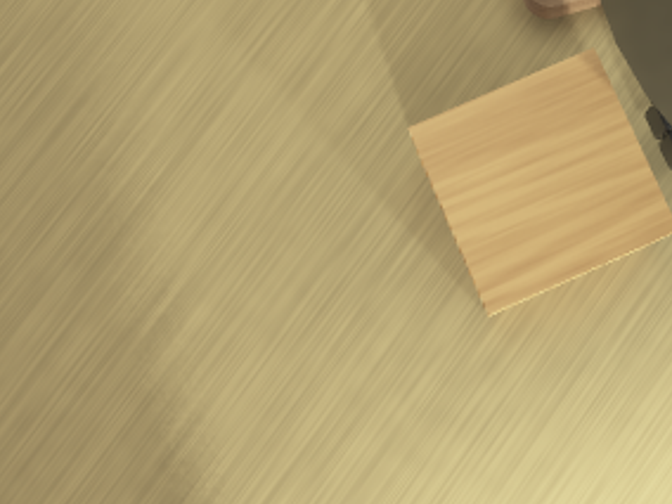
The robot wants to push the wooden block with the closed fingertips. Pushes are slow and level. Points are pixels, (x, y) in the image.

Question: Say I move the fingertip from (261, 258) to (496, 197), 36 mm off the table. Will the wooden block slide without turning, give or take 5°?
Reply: Yes
